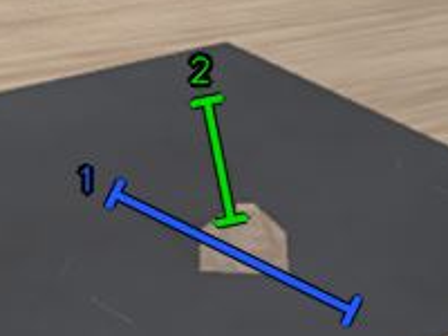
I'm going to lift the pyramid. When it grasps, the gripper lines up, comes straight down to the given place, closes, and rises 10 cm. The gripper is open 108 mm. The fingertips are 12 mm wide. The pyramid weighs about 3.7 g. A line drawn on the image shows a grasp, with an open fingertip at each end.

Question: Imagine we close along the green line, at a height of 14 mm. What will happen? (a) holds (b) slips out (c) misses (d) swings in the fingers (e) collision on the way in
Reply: e
